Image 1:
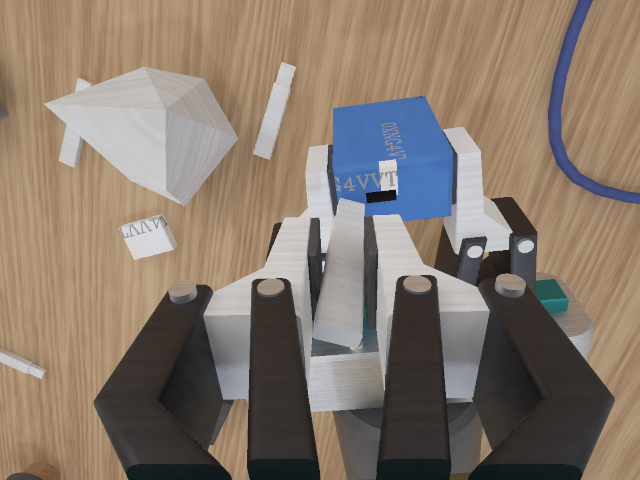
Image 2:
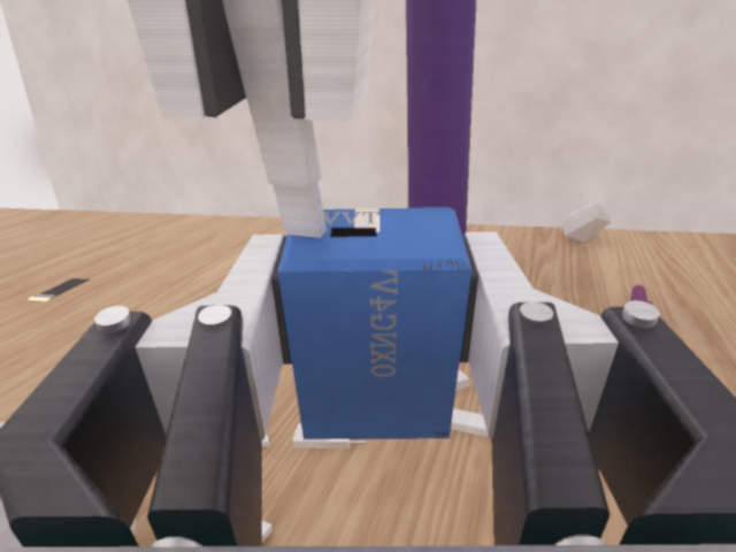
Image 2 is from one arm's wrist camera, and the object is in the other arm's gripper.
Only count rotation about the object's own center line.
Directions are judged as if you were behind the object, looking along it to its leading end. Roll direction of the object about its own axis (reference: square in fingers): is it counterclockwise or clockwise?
clockwise
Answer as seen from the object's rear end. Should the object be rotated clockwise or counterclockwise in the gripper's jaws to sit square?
counterclockwise
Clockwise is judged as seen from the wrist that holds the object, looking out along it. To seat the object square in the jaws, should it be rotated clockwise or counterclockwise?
counterclockwise
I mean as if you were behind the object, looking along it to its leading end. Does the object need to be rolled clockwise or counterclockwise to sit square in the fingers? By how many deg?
counterclockwise, 15.6 deg
